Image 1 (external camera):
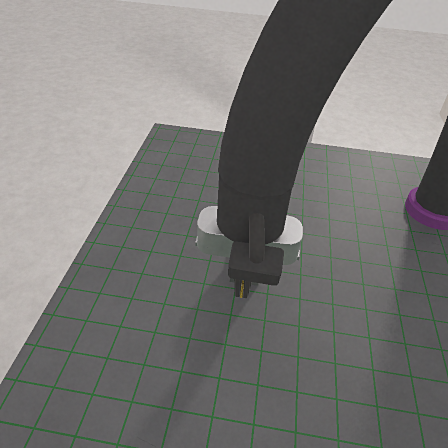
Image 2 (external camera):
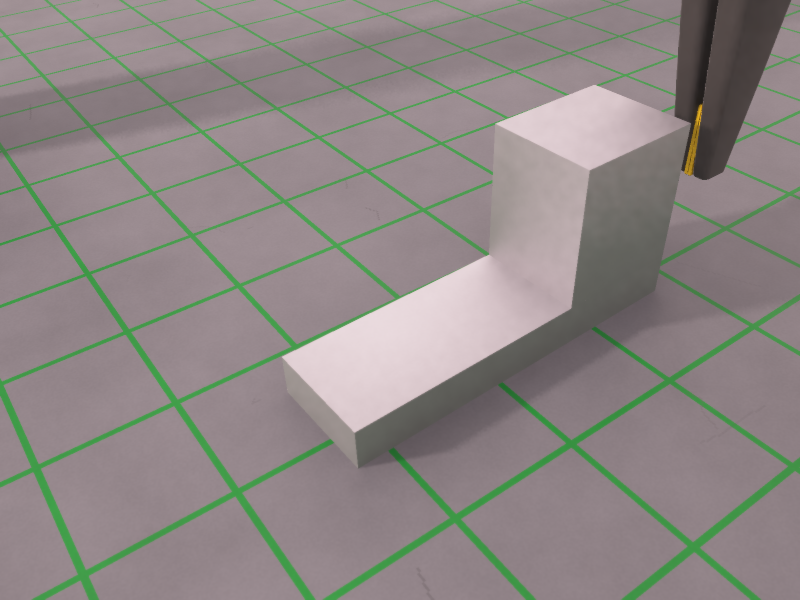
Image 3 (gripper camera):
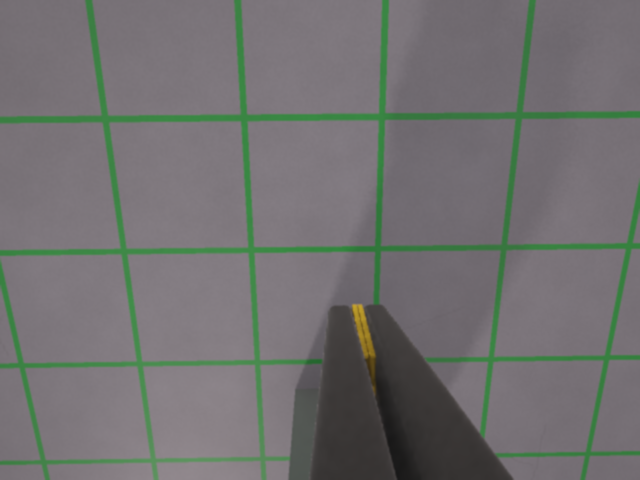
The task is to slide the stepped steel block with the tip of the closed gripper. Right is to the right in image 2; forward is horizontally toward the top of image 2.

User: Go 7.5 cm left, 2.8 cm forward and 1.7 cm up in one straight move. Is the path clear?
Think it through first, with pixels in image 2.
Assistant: Path of the gripper's tip: (696, 170) to (482, 100)
Height above the table: 2.6 cm to 4.2 cm
Nothing is in the way.
Answer: Yes.
